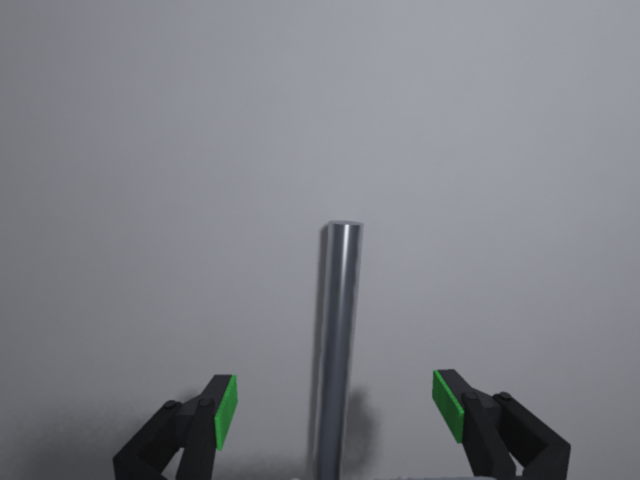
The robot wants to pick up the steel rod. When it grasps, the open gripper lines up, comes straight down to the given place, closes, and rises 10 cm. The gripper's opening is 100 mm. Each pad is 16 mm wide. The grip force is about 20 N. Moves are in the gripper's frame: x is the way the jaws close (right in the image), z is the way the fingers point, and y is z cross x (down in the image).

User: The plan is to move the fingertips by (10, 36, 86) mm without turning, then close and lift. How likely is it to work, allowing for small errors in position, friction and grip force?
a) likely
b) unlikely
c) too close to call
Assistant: a
